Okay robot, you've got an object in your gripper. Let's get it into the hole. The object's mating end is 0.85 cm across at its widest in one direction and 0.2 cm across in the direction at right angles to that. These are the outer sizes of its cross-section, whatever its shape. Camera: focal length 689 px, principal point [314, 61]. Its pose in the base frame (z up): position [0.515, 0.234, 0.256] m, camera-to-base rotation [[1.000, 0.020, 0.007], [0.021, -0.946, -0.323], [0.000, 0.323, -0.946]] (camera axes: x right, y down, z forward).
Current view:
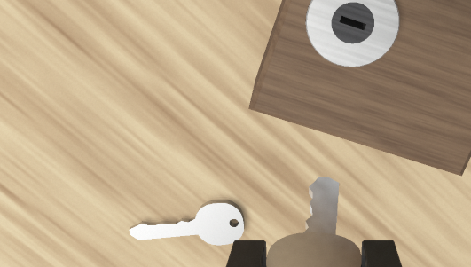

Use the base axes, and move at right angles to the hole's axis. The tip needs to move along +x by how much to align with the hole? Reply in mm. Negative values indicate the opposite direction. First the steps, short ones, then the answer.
Move right ≈ 13.1 mm, along [0.99, 0.12, 0.00]
Move farther from the camera ≈ -26.1 mm, along [0.12, -0.99, 0.00]
x: 13.1 × 0.99 + -26.1 × 0.12 = 9.8 mm
=> 9.8

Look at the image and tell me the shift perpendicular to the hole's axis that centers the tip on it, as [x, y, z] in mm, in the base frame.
[9.9, 27.5, 0.0]

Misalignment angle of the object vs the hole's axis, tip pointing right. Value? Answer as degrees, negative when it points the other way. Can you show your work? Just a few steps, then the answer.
Tip at [323, 180]
30 mm back along its center line: [316, 241]
If it were straight, that would be at [325, 244]
The difference has a component of 8.4 px left
At about 4.41 px/mm, that's 8.4 / 4.41 = 1.9 mm
Its tail end leans asin(1.9 / 30) = 4° that way, so its tip points right
=> 4

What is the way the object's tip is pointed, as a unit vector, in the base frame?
[0.07, -0.02, -1.00]

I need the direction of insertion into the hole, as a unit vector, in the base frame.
[0.00, 0.00, -1.00]

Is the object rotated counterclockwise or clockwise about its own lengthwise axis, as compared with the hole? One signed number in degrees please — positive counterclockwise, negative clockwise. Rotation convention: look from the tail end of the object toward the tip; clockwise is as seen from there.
19

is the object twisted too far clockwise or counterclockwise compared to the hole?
counterclockwise

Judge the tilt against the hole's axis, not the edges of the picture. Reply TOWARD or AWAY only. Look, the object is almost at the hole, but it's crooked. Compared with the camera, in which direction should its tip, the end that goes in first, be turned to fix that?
TOWARD

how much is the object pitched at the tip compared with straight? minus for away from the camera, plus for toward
-2°

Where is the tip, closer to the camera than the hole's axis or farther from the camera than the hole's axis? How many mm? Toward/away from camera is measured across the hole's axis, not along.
farther, 26.1 mm

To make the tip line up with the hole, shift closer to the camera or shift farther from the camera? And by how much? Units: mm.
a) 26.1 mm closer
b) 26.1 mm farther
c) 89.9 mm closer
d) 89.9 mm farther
a
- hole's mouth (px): [352, 23]
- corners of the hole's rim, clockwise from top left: [341, 15], [366, 24], [364, 30], [339, 22]
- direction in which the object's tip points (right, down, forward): [0.07, -0.30, 0.95]
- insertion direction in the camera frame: [0.00, -0.32, 0.95]
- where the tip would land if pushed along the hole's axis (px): [321, 98]
